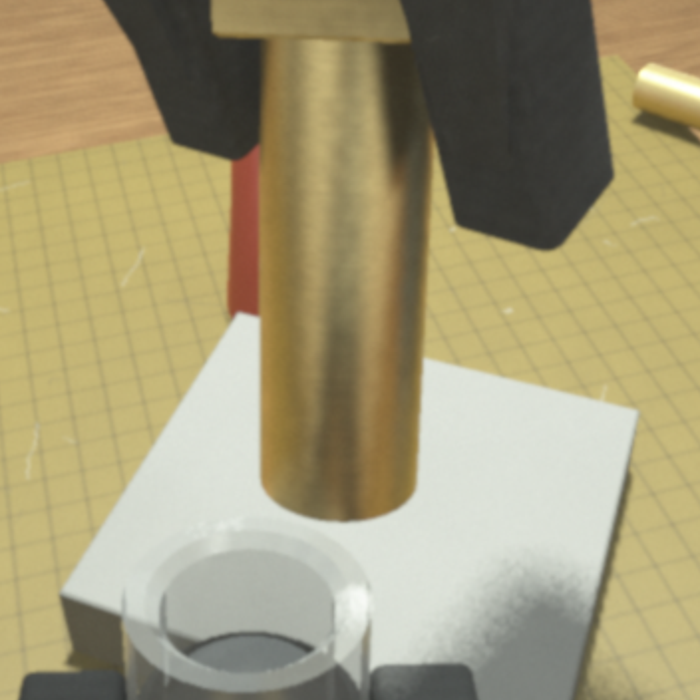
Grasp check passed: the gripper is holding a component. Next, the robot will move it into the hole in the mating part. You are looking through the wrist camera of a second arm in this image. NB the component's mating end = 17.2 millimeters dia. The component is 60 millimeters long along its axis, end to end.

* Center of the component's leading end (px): [338, 476]
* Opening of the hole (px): [247, 596]
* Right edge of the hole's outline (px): [335, 597]
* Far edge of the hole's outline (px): [250, 538]
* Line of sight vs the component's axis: 58 degrees
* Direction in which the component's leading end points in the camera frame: [-0.01, 0.94, 0.34]
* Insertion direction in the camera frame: [0.00, 0.92, 0.40]
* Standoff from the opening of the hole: 7.5 mm
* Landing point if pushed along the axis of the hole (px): [337, 531]
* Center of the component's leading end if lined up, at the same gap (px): [246, 538]

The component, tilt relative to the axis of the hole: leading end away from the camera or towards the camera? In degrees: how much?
Towards, 4 degrees

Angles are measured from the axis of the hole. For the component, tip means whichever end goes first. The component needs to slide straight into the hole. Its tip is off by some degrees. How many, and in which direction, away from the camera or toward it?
4 degrees, toward the camera.

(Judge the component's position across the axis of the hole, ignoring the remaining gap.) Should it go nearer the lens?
Yes
